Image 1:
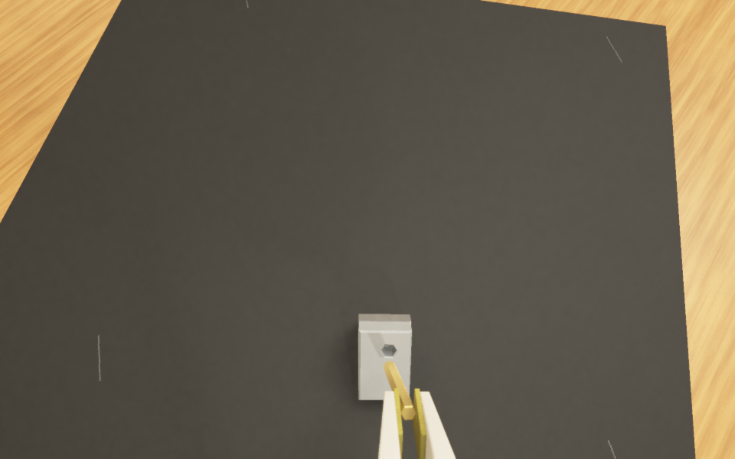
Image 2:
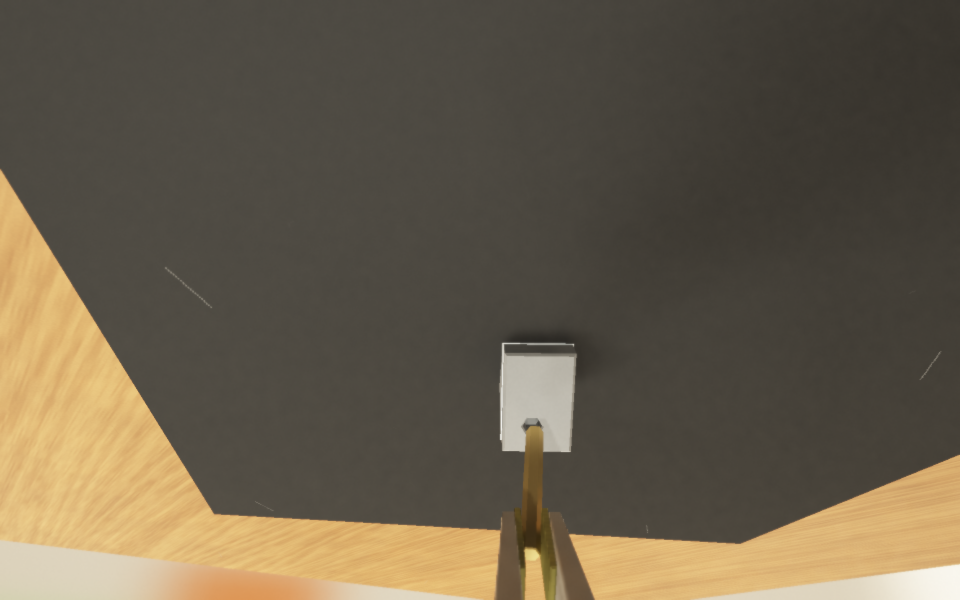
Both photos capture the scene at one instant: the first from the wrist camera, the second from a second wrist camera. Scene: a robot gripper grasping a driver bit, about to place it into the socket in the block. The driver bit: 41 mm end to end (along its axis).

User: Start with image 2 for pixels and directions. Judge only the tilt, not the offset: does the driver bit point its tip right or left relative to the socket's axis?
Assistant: right
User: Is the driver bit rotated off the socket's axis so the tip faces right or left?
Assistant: right
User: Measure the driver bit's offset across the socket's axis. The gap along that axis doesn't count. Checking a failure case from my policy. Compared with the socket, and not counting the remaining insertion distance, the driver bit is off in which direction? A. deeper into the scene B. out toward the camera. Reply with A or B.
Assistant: B
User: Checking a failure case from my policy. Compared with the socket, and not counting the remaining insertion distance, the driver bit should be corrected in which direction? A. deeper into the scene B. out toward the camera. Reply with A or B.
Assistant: A
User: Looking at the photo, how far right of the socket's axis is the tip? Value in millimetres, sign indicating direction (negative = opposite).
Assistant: 0.5
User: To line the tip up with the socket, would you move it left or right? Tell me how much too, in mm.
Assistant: 0.5 mm left
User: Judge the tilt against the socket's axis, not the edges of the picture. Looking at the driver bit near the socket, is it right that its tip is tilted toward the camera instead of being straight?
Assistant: Yes
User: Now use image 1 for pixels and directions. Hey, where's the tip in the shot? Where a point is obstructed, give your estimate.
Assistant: (389,366)
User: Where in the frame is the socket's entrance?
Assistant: (389,351)
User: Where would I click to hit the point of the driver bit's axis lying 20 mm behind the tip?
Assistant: (397,386)
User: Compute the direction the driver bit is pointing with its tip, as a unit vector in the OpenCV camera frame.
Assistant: [-0.09, -0.05, 0.99]
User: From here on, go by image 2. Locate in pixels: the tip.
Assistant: (534,431)
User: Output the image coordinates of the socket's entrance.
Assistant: (532,426)
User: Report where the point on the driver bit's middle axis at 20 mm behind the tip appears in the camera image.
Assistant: (532,485)
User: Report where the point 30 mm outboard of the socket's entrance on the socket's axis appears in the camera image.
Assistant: (541,485)
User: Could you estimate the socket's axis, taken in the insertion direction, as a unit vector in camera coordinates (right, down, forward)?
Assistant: [0.01, -0.29, 0.96]
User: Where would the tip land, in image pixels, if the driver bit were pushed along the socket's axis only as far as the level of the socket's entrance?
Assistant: (532,419)
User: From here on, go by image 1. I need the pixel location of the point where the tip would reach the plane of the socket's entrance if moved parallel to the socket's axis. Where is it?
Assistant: (388,356)
